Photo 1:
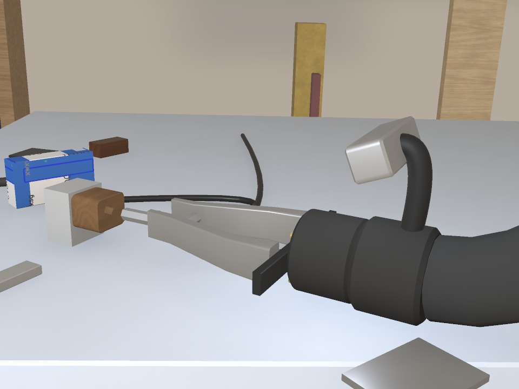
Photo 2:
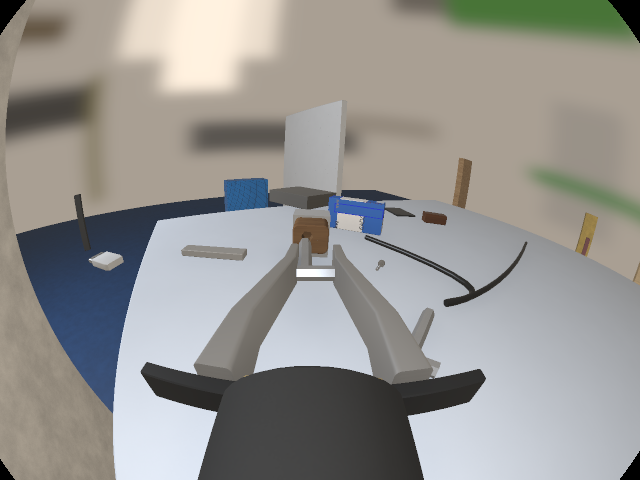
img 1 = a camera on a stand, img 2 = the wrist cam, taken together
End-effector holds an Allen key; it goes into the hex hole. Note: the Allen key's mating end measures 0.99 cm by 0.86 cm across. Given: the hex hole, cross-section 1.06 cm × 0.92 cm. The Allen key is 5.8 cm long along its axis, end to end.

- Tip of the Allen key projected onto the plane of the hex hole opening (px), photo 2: [306, 236]
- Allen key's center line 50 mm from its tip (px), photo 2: [304, 270]
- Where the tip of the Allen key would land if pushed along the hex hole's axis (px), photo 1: [108, 209]
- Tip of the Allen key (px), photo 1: [124, 213]

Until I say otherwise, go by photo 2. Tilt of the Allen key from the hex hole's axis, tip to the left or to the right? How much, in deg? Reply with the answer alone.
Left, 3°

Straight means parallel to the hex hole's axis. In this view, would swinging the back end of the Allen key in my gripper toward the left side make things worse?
No
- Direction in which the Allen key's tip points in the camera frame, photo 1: [-0.90, -0.15, 0.41]
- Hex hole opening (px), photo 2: [307, 236]
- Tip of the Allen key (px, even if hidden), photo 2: [305, 242]
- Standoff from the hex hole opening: 16 mm
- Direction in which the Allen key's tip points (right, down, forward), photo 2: [-0.04, -0.38, 0.93]
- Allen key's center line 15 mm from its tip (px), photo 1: [140, 216]
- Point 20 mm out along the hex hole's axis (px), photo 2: [306, 244]
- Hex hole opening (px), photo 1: [108, 209]
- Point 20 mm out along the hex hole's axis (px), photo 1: [128, 214]

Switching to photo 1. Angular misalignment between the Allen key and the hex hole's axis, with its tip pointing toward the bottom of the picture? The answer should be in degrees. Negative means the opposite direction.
1
